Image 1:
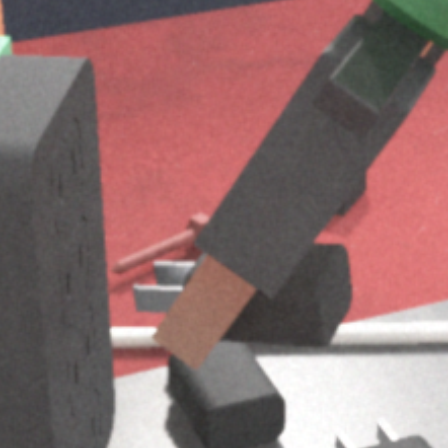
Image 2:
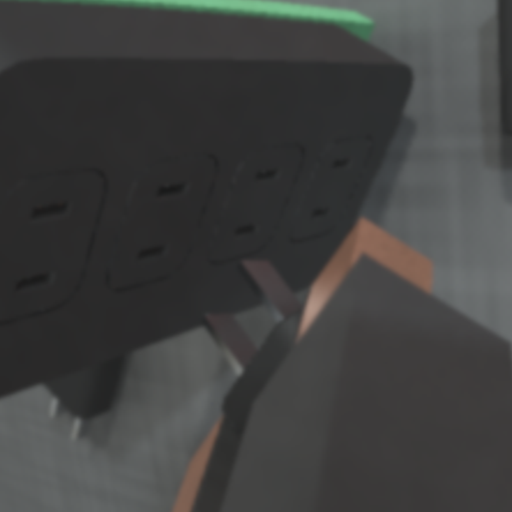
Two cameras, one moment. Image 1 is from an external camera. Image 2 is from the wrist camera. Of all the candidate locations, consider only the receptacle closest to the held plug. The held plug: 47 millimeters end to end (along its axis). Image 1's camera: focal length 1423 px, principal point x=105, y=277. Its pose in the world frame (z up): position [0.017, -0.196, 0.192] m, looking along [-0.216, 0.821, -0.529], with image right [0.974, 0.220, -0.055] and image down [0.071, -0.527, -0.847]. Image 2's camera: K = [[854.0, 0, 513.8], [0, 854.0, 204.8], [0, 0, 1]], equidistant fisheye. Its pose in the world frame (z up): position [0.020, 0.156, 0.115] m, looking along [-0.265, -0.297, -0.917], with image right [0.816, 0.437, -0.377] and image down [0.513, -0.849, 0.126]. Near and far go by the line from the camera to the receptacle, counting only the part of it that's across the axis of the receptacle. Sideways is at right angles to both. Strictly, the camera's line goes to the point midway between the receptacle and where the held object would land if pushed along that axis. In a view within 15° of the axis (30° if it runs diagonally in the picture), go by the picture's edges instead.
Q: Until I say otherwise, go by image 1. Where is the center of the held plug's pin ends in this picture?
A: x=145, y=286
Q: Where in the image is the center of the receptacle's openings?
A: x=75, y=271
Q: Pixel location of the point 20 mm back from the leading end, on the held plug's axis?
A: x=223, y=289
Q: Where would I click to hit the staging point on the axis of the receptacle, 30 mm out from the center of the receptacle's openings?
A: x=197, y=280
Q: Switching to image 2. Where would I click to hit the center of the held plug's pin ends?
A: x=232, y=289
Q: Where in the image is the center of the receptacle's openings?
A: x=162, y=223
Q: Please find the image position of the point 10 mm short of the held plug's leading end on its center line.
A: x=265, y=334
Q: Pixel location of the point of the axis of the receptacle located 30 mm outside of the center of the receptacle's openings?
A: x=286, y=322
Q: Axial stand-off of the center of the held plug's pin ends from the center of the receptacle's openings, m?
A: 0.018 m
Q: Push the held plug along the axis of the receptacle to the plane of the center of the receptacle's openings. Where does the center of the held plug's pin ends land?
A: x=164, y=233
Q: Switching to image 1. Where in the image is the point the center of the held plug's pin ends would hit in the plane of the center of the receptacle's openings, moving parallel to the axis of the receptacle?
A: x=73, y=281
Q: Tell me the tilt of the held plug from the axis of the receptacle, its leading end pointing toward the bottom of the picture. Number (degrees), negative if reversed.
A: 2
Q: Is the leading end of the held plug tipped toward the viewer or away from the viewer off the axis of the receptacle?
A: Away
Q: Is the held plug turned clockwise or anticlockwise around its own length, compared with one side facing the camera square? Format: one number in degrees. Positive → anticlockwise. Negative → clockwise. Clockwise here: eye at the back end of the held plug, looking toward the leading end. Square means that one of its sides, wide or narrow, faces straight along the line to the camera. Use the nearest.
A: 28
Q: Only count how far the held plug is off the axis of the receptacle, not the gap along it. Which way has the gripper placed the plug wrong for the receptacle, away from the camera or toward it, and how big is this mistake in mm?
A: Toward the camera, 1 mm.
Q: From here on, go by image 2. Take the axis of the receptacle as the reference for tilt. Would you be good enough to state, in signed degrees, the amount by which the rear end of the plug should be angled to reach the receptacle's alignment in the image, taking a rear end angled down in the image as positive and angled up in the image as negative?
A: -14°
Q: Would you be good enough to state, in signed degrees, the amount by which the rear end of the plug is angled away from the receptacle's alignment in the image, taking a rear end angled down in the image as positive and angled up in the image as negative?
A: +14°
